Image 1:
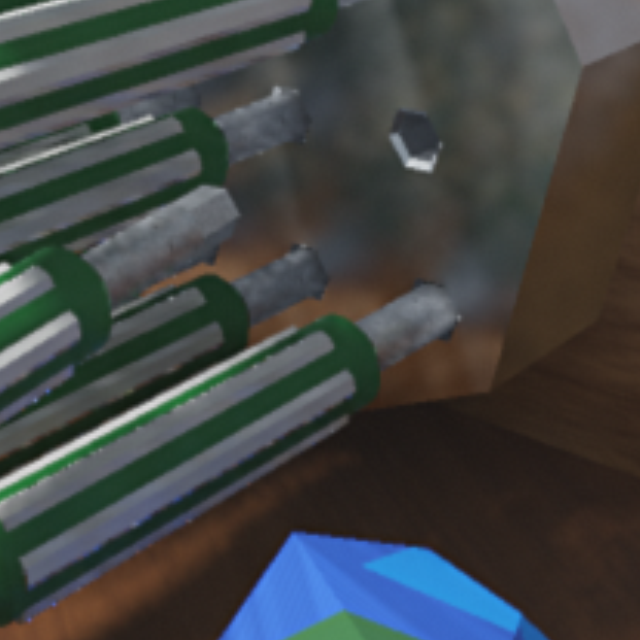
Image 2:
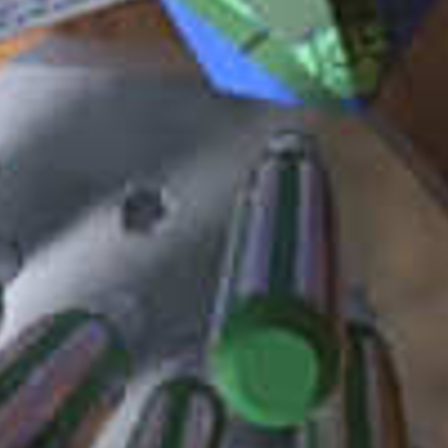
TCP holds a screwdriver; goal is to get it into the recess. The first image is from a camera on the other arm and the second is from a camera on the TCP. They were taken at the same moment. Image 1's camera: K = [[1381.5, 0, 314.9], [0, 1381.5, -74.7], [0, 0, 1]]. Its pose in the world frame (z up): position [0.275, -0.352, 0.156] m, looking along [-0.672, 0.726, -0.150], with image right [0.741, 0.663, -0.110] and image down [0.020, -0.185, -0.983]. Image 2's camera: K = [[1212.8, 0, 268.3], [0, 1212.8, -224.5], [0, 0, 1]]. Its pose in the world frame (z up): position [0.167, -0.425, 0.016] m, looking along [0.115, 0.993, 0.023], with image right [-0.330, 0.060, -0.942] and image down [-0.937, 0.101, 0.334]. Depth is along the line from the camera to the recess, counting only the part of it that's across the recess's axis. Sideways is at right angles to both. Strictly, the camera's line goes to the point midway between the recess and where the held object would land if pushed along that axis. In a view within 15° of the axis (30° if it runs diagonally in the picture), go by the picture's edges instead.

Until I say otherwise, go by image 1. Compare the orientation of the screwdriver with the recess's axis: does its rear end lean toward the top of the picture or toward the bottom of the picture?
Down
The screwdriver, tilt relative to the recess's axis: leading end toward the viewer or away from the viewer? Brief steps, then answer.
If it were straight, the screwdriver would be seen about 54° from end-on
It's seen about 46° from end-on
Its rear end leans 54 - 46 = 8° toward the viewer, so its leading end points away from the viewer
Final answer: Away
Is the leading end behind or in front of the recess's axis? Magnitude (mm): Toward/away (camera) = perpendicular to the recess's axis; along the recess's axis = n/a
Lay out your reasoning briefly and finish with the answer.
Image 1: leading end at (219, 209), recess at (415, 139)
Image 2: leading end at (118, 317), recess at (143, 210)
Let g be the gap along the axis, d the offset away from image 1's camera, and s the offset downward in image 1
s ≈ -2.3 mm
In image 1 it looks 34.1 mm out along the axis: 0.72 g + 0.69 d = 34.1
In image 2 it looks 3.8 mm across the axis (right is positive): 0.93 d + 0.37 s = 3.8
Solving: g = 42.6 mm, d = 5.0 mm
Final answer: 5.0 mm behind
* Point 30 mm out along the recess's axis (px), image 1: (297, 190)
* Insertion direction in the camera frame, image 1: [0.71, -0.18, 0.68]
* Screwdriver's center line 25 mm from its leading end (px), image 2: (87, 352)
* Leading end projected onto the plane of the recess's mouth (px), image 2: (151, 235)
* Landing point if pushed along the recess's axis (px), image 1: (393, 135)
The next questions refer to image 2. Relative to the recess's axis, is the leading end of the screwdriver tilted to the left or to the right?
Right
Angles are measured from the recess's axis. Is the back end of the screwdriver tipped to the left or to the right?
left
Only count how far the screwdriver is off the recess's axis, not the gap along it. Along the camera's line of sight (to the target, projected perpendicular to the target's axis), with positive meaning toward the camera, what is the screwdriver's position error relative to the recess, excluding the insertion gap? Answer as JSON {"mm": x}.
{"mm": -4.0}
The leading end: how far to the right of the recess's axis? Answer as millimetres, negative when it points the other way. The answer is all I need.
3.7
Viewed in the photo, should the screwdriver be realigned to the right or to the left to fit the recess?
Left
